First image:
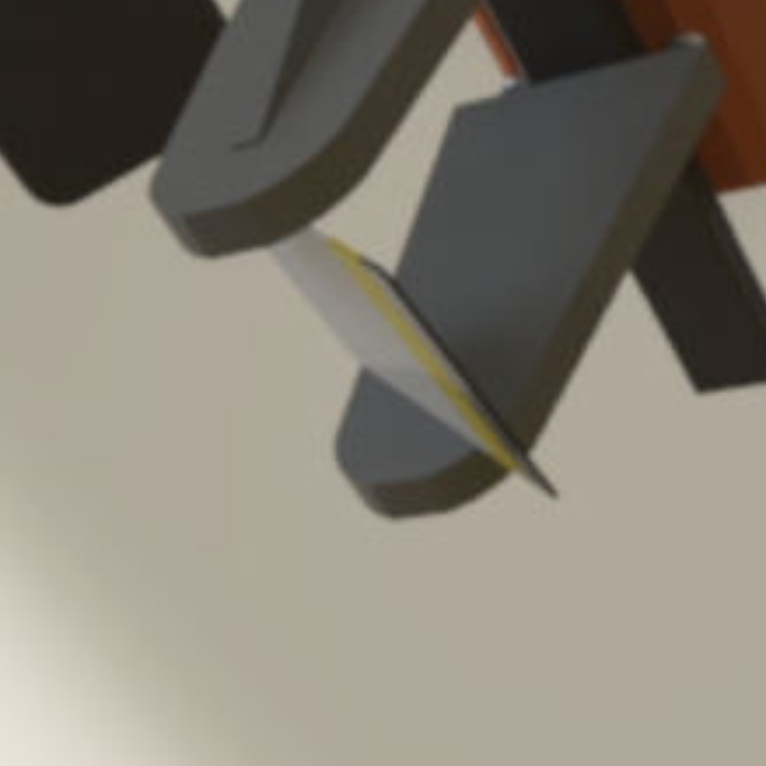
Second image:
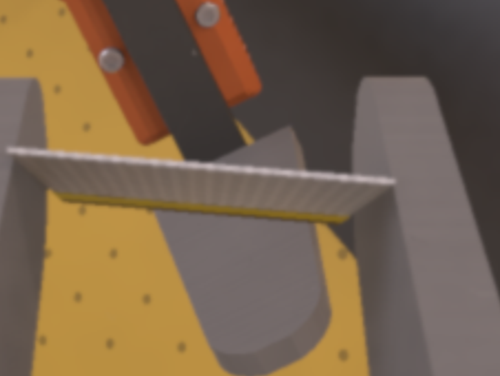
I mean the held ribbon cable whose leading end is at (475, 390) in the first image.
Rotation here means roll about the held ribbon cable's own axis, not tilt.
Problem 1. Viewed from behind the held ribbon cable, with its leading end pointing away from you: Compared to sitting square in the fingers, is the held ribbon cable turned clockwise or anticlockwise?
Clockwise
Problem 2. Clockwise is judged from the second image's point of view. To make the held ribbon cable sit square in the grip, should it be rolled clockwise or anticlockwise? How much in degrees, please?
Anticlockwise, 5 degrees
